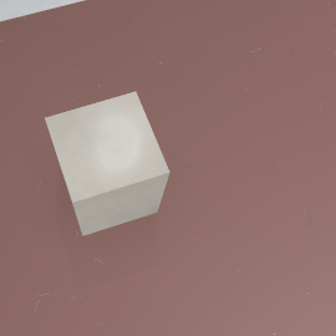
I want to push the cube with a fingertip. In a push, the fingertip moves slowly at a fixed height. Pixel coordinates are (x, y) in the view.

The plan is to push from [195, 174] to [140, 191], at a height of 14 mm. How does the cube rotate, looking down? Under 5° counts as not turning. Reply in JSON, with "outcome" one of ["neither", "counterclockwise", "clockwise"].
{"outcome": "clockwise"}
